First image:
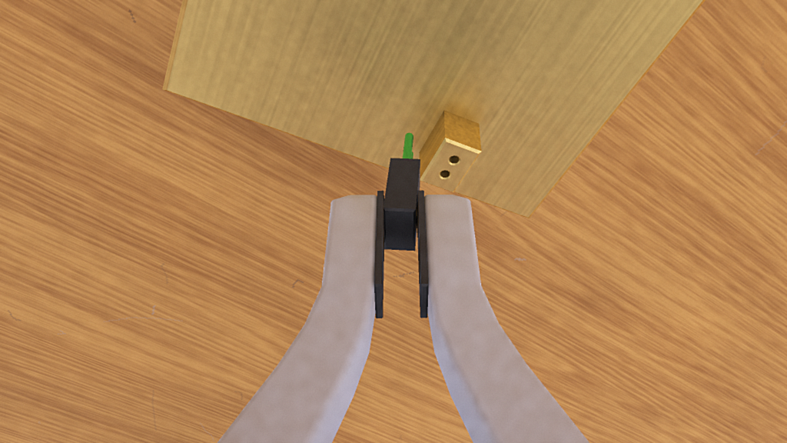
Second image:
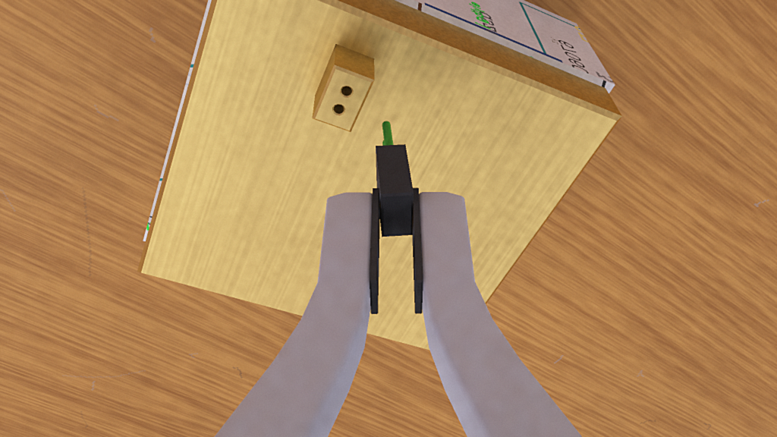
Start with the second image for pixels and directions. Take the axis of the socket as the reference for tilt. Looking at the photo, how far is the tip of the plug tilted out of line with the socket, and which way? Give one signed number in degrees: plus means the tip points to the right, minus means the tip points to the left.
-3°

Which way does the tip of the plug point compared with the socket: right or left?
Left

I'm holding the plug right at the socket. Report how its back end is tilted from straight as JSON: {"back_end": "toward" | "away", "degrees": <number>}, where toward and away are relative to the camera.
{"back_end": "away", "degrees": 3}

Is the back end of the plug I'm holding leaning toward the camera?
No.

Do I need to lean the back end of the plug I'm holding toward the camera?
Yes.

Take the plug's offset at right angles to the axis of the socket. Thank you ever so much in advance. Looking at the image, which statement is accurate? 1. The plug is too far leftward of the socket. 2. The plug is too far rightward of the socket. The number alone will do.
2

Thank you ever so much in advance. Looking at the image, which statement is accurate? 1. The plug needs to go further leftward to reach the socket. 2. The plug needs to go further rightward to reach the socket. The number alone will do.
1

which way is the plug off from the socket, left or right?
right

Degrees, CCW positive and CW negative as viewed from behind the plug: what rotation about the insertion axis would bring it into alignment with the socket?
-24°

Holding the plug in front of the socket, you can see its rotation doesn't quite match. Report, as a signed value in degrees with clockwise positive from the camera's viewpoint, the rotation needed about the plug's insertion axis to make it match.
+24 degrees

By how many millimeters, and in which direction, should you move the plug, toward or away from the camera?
5.4 mm toward the camera

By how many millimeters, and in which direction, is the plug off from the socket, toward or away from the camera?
5.4 mm away from the camera
